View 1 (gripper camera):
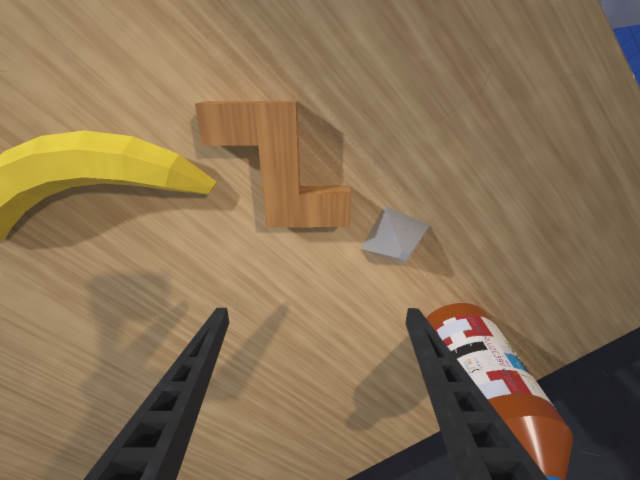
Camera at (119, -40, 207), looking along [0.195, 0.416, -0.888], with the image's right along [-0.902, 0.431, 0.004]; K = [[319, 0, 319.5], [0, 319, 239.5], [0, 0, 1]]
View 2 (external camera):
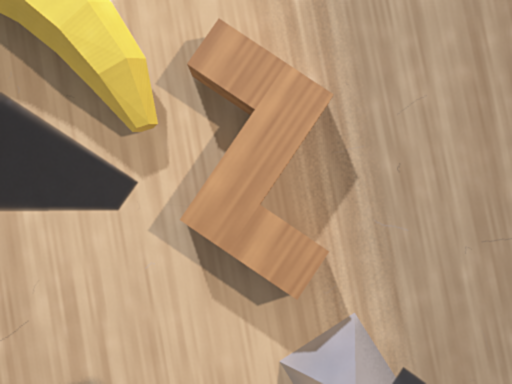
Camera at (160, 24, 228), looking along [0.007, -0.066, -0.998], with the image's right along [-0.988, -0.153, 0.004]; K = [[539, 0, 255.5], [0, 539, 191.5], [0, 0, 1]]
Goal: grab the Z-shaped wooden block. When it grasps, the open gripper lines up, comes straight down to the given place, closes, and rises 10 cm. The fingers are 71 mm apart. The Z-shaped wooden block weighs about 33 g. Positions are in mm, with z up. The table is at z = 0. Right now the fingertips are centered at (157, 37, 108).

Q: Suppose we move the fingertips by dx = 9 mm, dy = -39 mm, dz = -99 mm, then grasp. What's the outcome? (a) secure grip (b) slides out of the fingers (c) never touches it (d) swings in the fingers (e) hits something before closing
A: a

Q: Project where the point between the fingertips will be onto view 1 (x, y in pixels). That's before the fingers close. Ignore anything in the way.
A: (277, 171)
